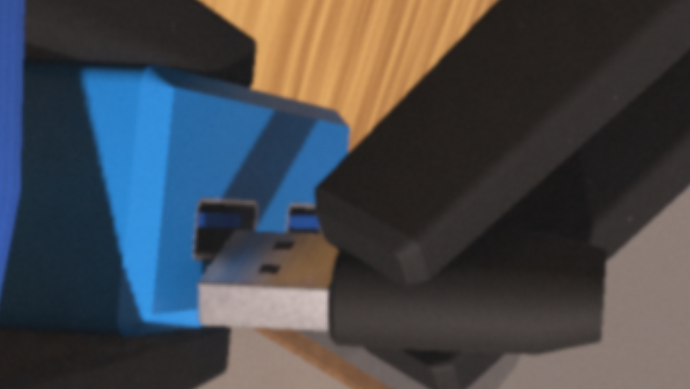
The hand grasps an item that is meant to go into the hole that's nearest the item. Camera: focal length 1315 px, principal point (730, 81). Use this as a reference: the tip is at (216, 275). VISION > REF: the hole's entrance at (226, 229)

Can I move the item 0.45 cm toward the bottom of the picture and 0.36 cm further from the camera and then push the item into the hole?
Not yet. That move goes the wrong way. Tilt the item's tail end 10° nearer to the camera, pivoting on its tip. Twist it 24° clockwise, as seen from its tail end. Move the item 0.45 cm toward the top of the picture and 0.36 cm further from the camera. Then push it straight in.
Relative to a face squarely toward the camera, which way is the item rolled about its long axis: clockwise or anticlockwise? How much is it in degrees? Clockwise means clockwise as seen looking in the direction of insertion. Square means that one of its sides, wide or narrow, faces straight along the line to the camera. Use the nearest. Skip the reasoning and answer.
27° anticlockwise
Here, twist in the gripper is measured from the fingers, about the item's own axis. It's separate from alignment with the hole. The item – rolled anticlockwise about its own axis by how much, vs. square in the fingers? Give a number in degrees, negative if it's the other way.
-26
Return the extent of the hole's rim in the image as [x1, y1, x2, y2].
[193, 201, 256, 257]
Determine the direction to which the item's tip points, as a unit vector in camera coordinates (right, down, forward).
[-0.99, -0.07, -0.09]
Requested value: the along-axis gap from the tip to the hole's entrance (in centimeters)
0.12
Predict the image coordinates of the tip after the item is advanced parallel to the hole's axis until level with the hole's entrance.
(204, 274)
